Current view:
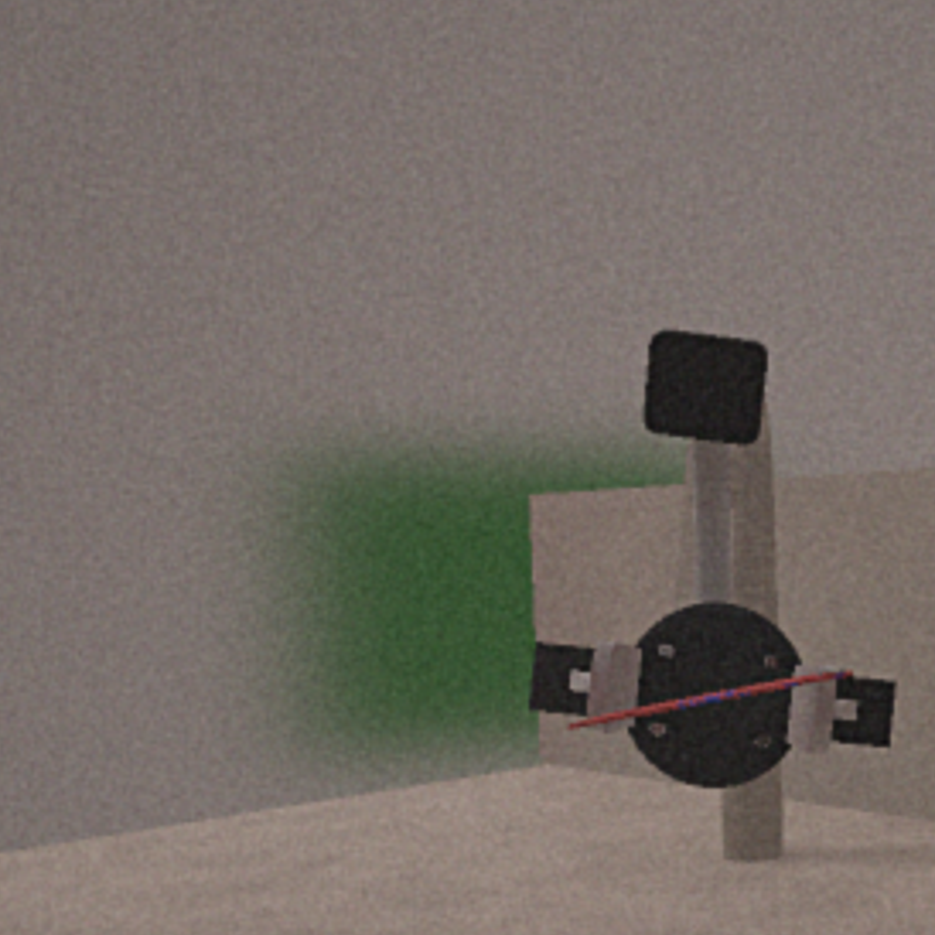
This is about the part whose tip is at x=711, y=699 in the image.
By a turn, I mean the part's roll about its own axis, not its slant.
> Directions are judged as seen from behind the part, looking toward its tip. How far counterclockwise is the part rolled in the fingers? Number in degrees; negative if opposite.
-17
